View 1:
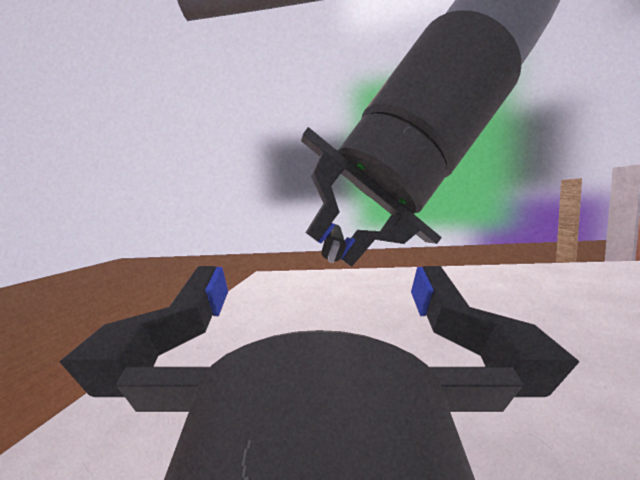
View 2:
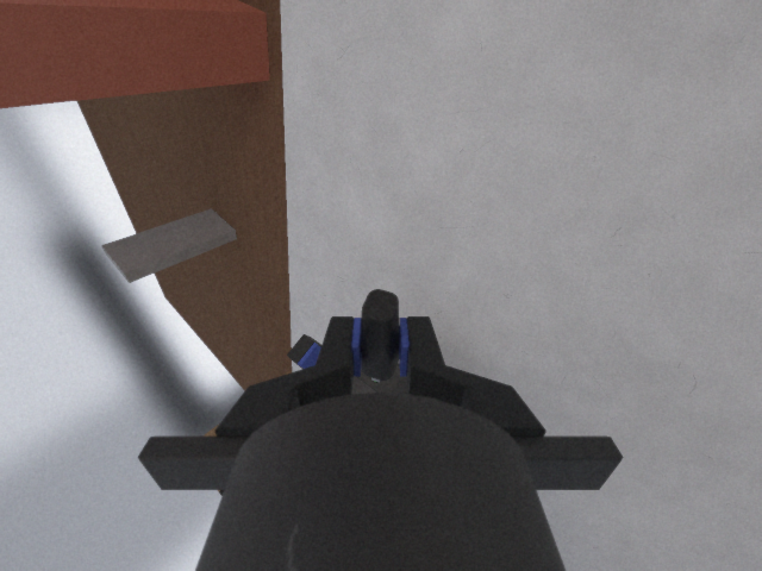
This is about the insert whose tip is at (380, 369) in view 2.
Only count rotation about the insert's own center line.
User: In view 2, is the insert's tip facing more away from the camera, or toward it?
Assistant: away

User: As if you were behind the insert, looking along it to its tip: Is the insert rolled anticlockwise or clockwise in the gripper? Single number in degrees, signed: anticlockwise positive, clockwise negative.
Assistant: -19.7

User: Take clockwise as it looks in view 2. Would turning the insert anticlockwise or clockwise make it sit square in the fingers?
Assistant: anticlockwise
